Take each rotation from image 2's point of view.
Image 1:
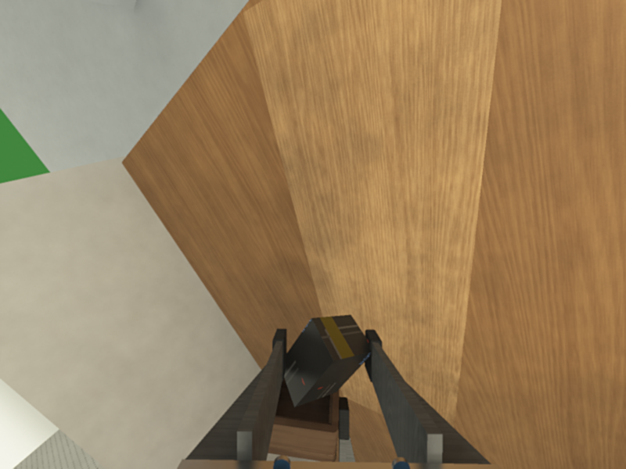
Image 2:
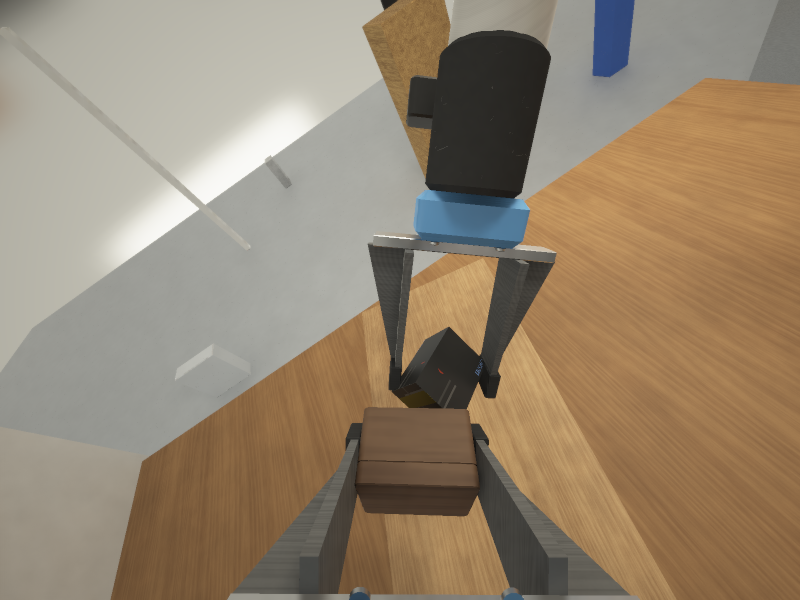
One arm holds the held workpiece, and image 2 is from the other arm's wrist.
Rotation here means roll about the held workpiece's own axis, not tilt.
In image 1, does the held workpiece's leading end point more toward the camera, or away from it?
Away
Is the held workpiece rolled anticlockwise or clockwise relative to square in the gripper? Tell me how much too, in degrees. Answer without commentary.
Clockwise, 30°
